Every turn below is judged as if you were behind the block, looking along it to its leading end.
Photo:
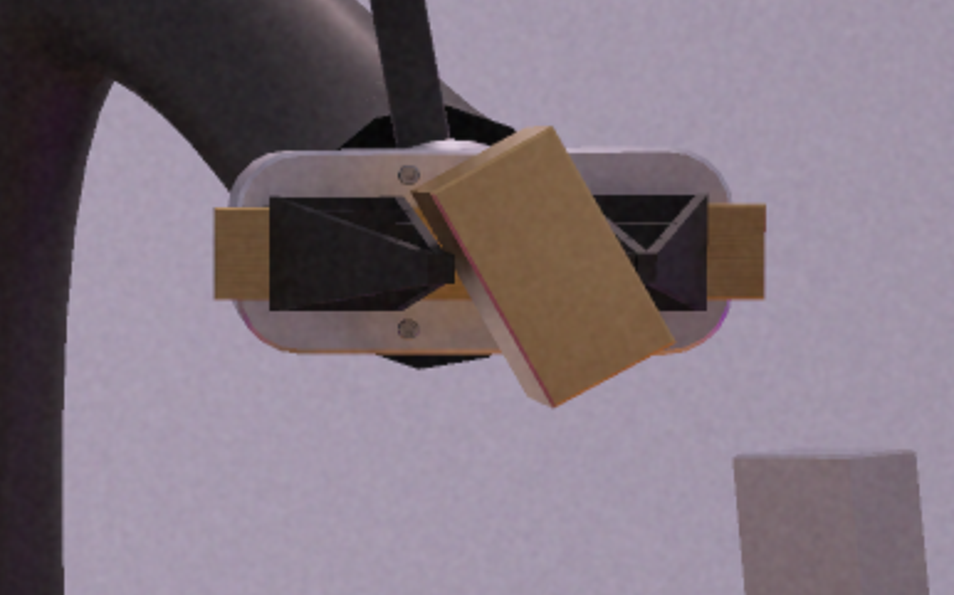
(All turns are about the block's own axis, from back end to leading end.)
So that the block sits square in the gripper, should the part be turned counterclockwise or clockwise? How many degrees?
counterclockwise, 29°

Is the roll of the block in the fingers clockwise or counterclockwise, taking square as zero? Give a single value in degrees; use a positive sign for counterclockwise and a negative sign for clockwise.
-29
